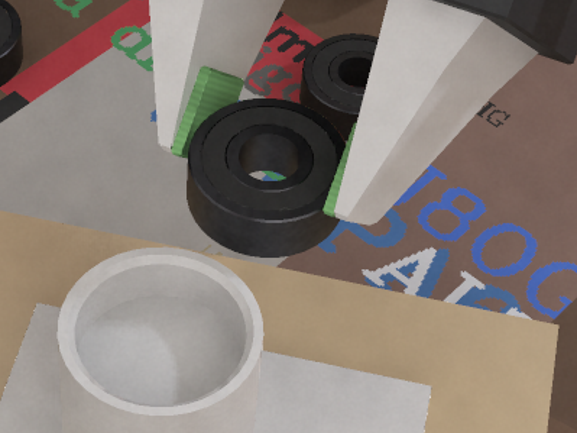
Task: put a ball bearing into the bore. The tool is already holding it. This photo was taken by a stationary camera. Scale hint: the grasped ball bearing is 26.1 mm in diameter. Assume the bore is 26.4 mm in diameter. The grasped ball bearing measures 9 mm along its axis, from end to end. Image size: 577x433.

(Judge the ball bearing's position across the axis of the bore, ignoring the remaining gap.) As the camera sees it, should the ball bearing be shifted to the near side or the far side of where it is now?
the near side
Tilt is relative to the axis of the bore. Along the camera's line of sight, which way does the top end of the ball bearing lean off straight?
Toward the camera
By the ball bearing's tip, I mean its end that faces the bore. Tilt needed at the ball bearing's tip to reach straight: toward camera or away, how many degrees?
Toward, 2°
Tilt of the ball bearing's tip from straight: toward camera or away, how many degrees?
Away, 2°
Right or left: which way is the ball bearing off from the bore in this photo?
It's off to the right.
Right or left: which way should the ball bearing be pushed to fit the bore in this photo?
It should be pushed to the left.
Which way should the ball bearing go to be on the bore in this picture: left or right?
left
